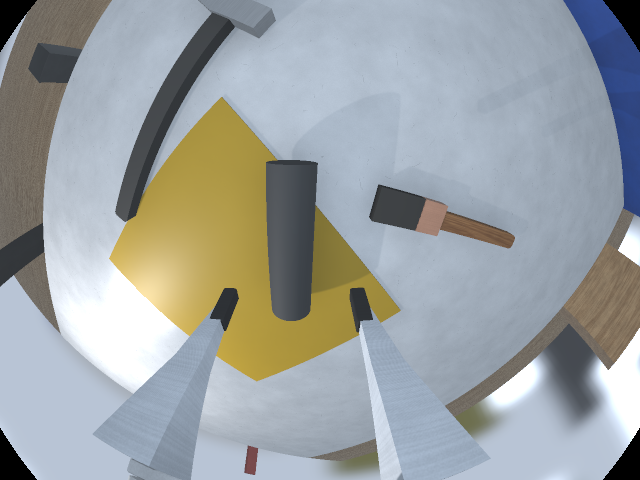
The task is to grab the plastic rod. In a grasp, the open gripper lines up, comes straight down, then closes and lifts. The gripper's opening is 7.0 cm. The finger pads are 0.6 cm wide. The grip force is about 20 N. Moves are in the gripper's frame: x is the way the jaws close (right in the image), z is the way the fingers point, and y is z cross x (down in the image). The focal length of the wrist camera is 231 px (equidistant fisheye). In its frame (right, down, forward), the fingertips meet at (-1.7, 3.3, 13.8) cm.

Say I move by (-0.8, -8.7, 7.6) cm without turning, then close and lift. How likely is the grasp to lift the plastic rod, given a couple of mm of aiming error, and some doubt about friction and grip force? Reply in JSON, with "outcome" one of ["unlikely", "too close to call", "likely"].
{"outcome": "unlikely"}

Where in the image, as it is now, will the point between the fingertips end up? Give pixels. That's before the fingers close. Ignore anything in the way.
(285, 142)

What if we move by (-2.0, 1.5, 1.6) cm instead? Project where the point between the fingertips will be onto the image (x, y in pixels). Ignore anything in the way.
(268, 296)

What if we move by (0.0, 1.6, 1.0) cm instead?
(295, 303)
